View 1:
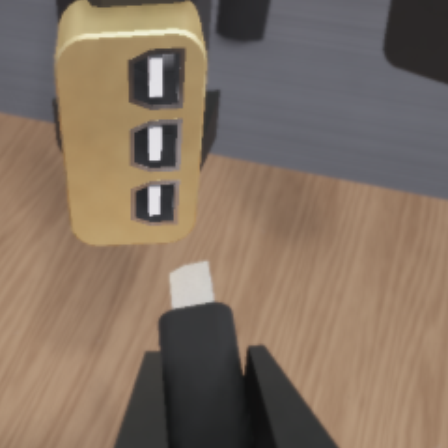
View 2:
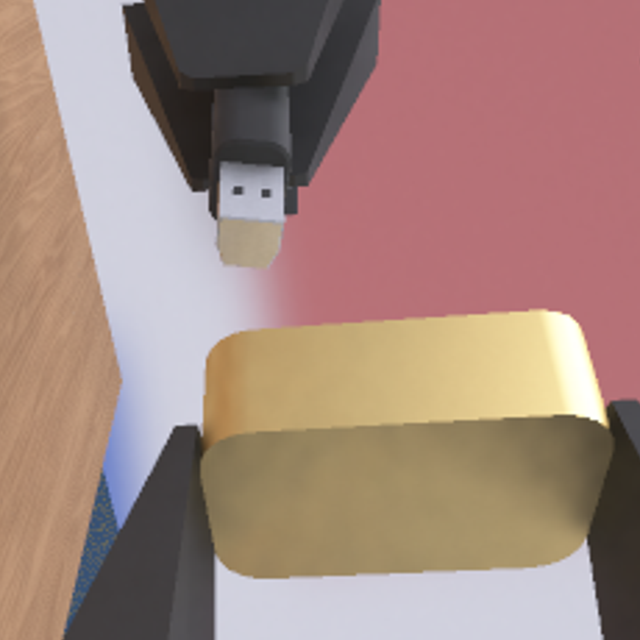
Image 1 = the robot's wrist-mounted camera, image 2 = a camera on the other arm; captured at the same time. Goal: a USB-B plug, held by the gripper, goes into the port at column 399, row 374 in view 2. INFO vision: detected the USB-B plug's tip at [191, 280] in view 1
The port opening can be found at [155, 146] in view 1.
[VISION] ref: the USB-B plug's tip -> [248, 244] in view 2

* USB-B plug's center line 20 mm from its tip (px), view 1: [199, 357]
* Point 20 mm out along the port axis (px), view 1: [160, 209]
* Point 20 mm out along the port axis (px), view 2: [386, 265]
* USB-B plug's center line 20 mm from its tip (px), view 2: [249, 154]
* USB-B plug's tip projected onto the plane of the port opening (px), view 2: [247, 343]
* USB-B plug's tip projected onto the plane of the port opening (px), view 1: [184, 223]

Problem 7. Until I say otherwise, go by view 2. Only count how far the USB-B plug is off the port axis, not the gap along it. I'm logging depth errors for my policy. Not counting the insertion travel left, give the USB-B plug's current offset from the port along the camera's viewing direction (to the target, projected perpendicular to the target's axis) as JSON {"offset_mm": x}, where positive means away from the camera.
{"offset_mm": -6.4}

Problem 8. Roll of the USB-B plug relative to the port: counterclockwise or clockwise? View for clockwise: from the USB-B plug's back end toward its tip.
Counterclockwise

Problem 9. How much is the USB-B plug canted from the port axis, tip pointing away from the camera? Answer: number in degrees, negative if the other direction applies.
0
